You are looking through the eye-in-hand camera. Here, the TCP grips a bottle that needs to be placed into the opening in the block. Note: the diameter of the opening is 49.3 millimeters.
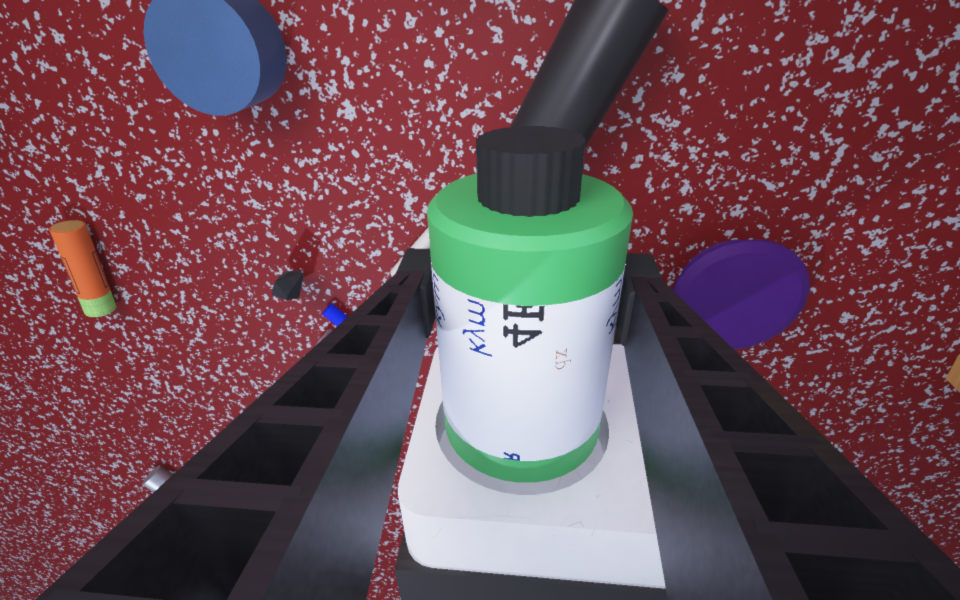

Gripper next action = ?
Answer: It's lined up and straight, so push it straight in.
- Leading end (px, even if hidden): (520, 422)
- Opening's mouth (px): (520, 420)
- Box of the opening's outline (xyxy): [435, 364, 609, 494]
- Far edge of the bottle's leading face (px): (522, 376)
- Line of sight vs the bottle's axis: 43°
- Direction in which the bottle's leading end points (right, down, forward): [0.03, 0.85, 0.53]

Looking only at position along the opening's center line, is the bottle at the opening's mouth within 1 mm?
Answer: Yes
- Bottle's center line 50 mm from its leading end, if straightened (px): (525, 269)
